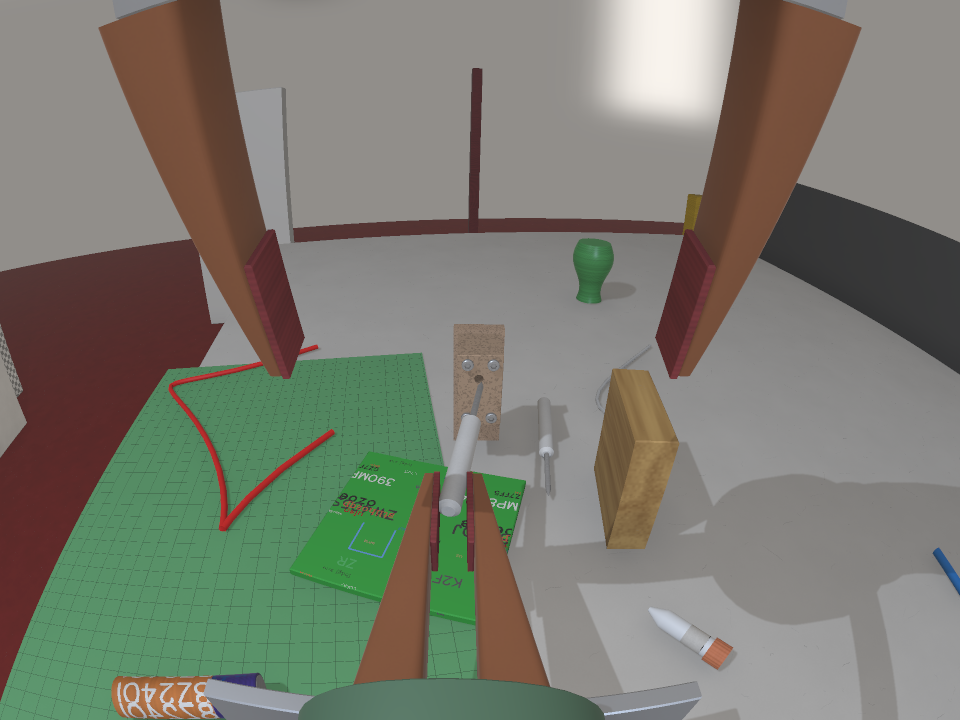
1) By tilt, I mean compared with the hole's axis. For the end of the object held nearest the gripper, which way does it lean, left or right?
left
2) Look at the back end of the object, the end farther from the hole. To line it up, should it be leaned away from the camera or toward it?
Away
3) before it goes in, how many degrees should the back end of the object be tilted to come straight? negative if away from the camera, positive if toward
-2°
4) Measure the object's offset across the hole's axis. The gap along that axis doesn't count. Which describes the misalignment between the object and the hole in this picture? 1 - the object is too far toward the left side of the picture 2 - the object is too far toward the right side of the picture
2
